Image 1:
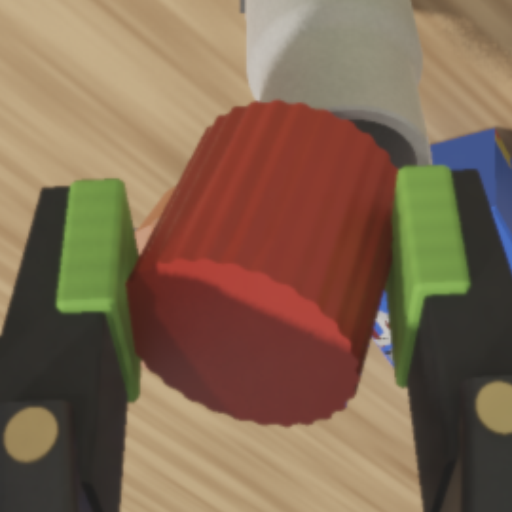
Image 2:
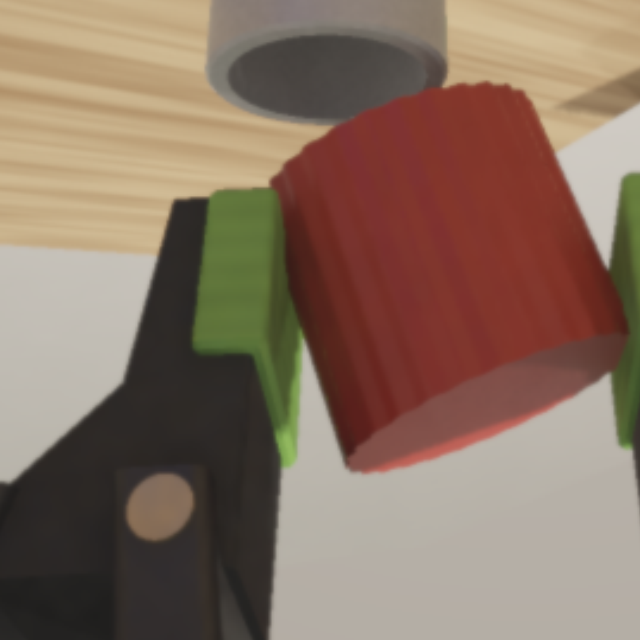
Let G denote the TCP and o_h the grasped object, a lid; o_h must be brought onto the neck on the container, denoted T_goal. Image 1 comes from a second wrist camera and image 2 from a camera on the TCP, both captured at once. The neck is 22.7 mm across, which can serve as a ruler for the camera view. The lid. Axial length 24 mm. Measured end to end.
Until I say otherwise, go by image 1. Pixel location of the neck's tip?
x=347, y=171
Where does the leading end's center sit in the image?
x=299, y=183
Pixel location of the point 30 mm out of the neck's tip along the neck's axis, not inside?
x=371, y=372
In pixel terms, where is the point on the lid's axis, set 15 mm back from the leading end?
x=262, y=278
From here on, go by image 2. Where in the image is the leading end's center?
x=401, y=158
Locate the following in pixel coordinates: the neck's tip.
x=327, y=79
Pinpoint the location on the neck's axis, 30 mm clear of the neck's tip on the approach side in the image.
x=319, y=411
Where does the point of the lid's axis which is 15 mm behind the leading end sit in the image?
x=457, y=304
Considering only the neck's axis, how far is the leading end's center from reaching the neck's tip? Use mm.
6.3 mm
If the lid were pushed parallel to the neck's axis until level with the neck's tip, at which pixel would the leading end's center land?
x=400, y=97
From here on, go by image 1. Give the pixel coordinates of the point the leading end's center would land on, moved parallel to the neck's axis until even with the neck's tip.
x=297, y=147
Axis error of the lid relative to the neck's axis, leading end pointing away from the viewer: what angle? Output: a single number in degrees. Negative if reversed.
1
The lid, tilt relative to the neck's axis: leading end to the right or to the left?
Right
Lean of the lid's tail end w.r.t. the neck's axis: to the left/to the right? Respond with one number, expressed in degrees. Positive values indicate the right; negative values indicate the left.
-19
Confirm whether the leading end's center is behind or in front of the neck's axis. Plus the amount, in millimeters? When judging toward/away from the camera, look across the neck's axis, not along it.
5.2 mm in front
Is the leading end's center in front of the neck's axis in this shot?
Yes
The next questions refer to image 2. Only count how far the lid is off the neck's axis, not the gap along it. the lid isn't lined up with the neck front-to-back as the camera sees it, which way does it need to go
forward, toward the camera
